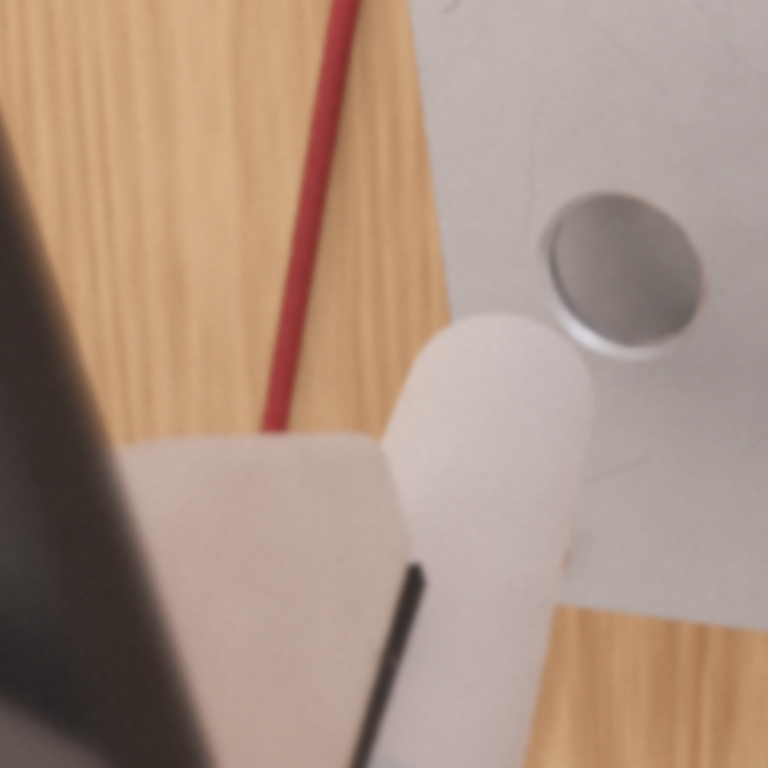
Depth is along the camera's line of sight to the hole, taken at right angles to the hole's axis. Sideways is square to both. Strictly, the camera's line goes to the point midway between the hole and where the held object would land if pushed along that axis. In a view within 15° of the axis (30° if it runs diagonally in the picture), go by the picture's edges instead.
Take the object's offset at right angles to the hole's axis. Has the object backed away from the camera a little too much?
No
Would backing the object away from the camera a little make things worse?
No
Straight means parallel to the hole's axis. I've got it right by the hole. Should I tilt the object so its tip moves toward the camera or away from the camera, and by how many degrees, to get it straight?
Tip toward the camera, 14.9°
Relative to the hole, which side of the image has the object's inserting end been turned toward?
Left
